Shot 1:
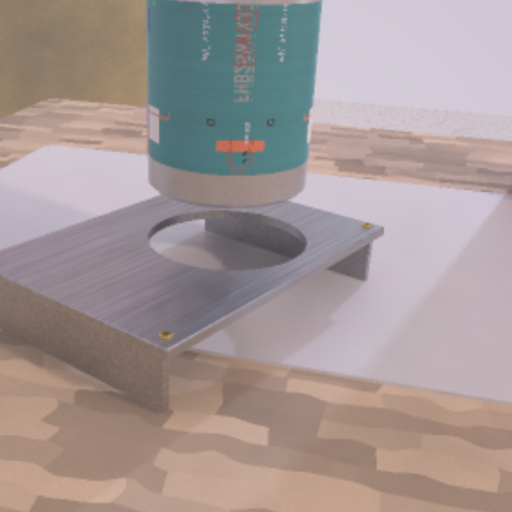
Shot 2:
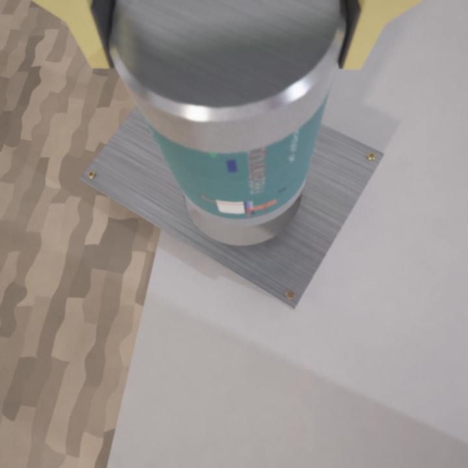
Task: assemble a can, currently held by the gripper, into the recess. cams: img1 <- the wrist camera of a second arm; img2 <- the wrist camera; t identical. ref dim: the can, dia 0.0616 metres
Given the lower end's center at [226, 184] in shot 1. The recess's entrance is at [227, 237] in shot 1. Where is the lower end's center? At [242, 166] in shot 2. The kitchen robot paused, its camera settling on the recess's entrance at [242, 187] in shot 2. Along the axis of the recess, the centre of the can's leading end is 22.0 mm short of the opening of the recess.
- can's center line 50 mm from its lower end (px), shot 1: [231, 50]
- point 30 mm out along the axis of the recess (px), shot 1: [230, 165]
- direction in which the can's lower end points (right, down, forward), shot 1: [-0.03, 0.89, 0.45]
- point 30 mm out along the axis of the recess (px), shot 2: [238, 161]
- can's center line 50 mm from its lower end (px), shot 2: [234, 100]
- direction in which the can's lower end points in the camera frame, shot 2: [0.08, 0.28, 0.96]
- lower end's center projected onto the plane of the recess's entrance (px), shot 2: [244, 185]
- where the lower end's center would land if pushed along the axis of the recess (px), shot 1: [224, 236]

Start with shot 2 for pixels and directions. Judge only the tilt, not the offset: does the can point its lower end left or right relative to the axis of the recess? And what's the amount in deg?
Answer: 0°

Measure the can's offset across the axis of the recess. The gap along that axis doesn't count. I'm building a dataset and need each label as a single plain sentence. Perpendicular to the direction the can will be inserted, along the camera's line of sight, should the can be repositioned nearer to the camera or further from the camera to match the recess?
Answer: It should be repositioned nearer to the camera.
